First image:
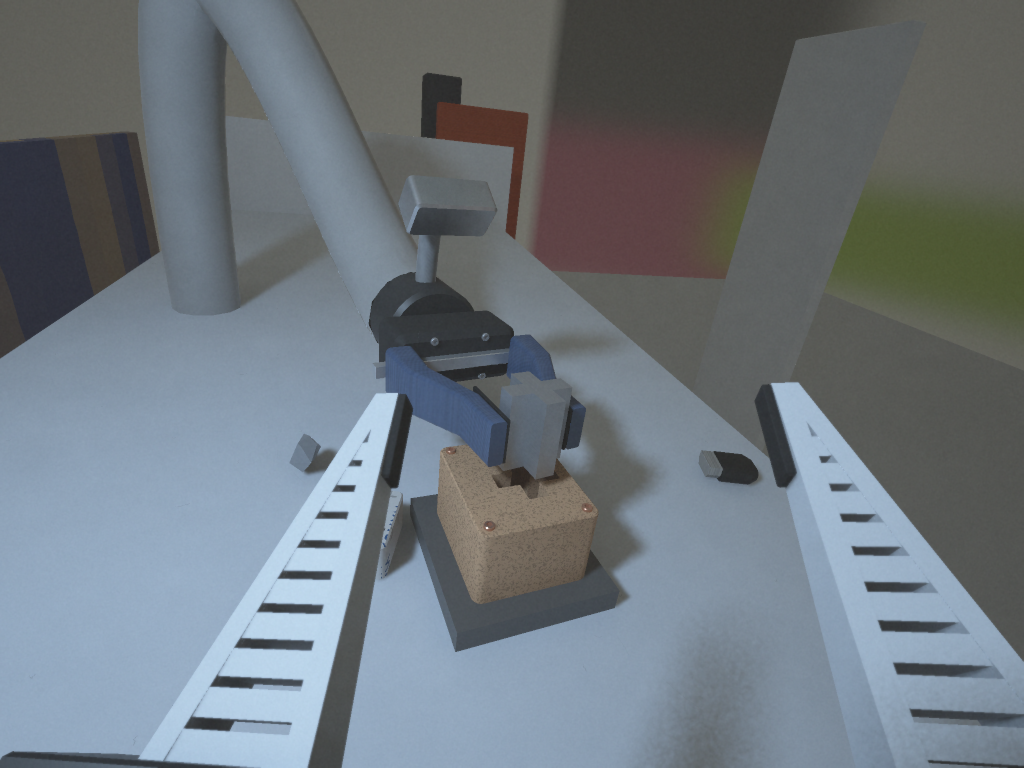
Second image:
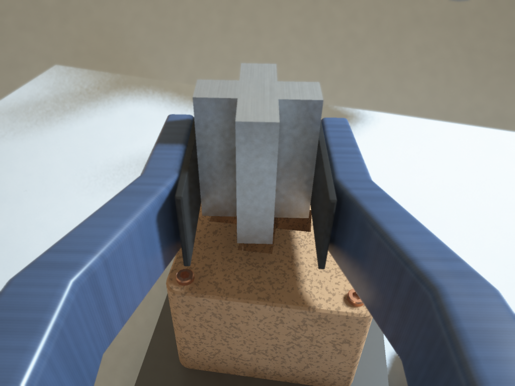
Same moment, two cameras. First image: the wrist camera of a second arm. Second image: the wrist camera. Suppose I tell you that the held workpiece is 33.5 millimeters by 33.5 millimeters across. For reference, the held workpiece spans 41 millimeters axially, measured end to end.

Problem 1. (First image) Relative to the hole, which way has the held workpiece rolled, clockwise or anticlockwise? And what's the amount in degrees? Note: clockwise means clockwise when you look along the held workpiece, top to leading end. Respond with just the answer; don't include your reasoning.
Anticlockwise, 6.9°

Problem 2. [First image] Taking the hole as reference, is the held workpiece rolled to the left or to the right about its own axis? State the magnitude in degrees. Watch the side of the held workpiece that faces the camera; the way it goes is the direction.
Right, 6.9°

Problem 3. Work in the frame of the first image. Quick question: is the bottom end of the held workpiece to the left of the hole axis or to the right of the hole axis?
Left

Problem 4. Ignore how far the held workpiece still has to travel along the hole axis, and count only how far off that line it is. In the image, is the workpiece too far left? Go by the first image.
Yes

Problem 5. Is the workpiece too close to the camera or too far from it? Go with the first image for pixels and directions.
Too far

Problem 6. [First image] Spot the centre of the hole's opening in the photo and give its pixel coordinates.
(525, 476)

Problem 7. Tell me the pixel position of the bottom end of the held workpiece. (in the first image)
(527, 458)

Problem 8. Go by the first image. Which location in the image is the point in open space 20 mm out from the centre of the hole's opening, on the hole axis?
(530, 443)

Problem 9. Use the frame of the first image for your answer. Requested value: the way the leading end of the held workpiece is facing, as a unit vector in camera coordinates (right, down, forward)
[-0.11, 0.89, 0.44]

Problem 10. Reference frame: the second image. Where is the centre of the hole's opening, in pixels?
(261, 215)

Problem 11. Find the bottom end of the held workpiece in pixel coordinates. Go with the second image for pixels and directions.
(255, 206)

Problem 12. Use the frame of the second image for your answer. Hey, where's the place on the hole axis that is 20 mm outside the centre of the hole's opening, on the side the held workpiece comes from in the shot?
(263, 168)

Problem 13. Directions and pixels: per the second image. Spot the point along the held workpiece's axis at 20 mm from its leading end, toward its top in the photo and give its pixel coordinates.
(256, 155)

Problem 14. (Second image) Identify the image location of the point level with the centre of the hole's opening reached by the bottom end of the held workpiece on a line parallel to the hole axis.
(255, 223)

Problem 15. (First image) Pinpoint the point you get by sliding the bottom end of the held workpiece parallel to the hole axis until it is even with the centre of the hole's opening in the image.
(525, 471)

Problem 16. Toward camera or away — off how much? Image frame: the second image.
4.2 mm toward the camera.

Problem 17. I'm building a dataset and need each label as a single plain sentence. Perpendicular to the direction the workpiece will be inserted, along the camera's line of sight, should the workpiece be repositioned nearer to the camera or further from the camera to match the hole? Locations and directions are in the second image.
It should be repositioned further from the camera.
